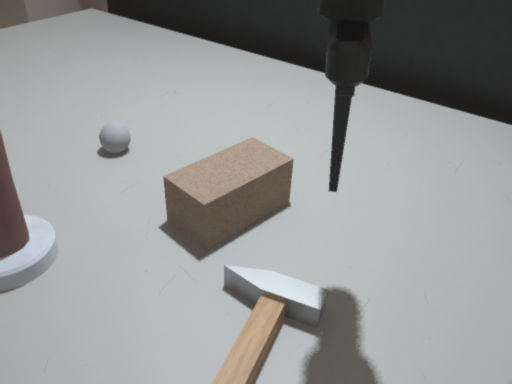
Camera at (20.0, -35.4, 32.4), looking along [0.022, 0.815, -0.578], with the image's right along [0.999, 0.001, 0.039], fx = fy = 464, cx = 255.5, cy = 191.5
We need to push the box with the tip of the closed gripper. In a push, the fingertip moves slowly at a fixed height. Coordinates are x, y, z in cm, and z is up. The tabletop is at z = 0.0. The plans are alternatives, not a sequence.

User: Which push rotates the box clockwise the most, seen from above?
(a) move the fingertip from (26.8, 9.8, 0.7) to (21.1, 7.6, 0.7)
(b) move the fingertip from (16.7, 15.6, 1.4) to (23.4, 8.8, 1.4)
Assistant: (b)

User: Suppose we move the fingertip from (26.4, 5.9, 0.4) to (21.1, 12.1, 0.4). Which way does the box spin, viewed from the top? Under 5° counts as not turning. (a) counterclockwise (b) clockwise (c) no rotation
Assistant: a

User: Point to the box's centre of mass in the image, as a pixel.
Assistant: (230, 189)

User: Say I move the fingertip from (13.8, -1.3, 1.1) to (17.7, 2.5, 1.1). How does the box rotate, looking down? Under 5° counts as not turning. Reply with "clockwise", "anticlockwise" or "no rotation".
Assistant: anticlockwise

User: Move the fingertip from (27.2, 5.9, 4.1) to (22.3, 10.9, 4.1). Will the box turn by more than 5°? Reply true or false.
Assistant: true

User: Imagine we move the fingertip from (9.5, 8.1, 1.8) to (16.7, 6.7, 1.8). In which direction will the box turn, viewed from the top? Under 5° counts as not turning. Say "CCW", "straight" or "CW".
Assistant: CCW

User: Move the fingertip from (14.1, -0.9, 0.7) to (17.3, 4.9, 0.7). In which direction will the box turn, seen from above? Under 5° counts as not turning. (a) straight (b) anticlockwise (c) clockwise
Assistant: a

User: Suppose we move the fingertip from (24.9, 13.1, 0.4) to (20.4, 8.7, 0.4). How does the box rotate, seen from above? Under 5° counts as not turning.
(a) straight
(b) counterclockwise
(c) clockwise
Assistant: a

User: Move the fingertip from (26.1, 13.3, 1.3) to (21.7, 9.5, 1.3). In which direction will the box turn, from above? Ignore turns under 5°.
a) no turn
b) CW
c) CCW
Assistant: a
